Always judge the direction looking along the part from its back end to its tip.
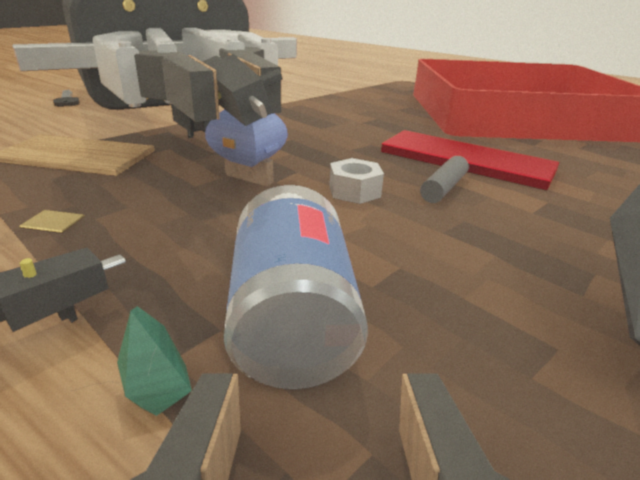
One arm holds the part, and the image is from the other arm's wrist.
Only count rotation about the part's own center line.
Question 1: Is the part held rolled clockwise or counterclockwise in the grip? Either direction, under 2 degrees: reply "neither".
clockwise
